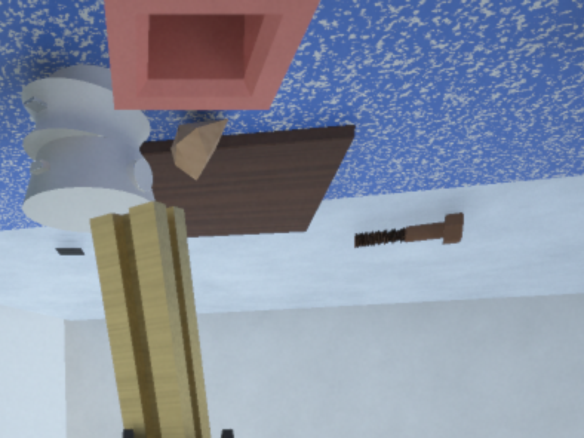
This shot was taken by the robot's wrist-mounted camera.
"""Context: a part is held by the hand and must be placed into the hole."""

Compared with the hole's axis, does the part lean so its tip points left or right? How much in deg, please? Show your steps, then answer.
Tip at (137, 214)
30 mm back along its center line: (157, 356)
If it were straight, that would be at (137, 357)
The difference has a component of 19.6 px right
At about 4.47 px/mm, that's 19.6 / 4.47 = 4.4 mm
Its tail end leans asin(4.4 / 30) = 8° that way, so its tip points left
Answer: 8 degrees left
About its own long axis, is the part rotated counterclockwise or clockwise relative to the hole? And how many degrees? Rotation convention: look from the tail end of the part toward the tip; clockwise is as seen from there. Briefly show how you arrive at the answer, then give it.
Across its tip, its midline runs from (107, 222) to (169, 205)
Matched to the hole, that would run from (102, 219) to (172, 208)
So it's rolled about 29° counterclockwise
Answer: 29 degrees counterclockwise
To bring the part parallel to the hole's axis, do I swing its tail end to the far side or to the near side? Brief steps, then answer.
If it were straight, the part would be seen about 72° from end-on
It's seen about 80° from end-on
Its tail end leans 80 - 72 = 8° to the far side, so its tip points to the near side
Answer: Near side
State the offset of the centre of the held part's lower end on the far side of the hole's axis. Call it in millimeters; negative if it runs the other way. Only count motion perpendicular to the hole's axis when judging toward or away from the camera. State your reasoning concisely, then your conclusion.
Tip at (137, 214), hole at (200, 61)
Gap along the axis ≈ 11.2 mm
Pushed straight in, it lands at (137, 157)
Its miss has a component of 92.0 px to the far side
Scale that way ≈ 2.94 px/mm
Offset = 92.0 / 2.94 = 31.3 mm
Answer: 31.3
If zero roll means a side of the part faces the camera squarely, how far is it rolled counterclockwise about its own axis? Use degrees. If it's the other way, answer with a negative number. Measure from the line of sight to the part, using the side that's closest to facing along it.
27
